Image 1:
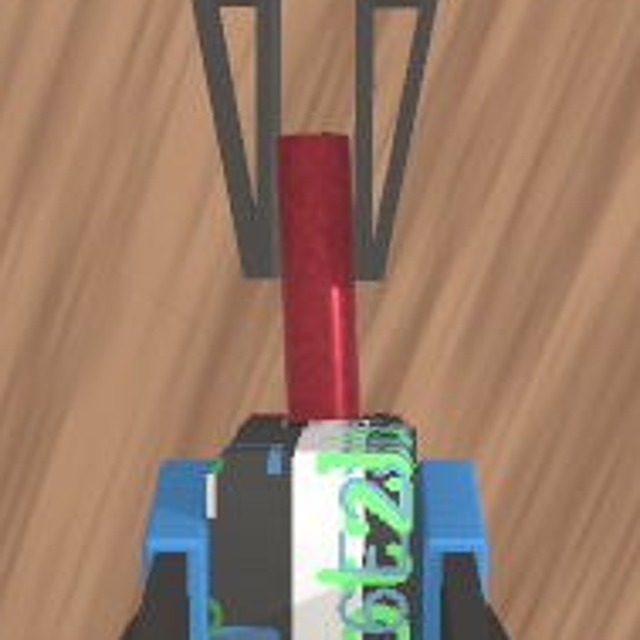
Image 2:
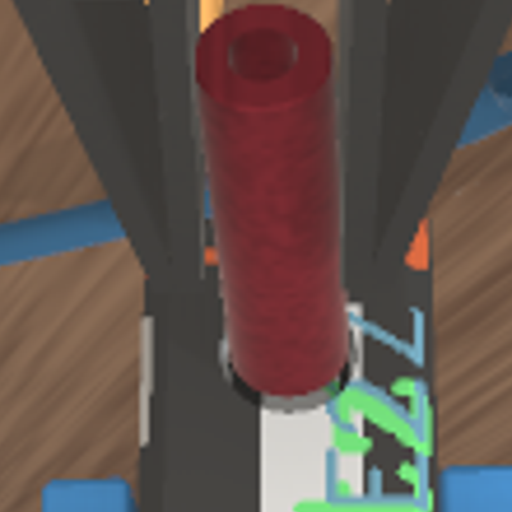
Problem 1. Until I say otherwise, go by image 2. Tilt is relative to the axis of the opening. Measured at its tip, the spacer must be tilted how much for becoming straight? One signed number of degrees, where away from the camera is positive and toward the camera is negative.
+4°
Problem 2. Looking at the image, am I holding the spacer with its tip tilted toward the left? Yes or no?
No
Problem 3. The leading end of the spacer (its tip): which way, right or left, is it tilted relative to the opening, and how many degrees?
Right, 3°
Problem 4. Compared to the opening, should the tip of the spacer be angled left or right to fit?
Left.
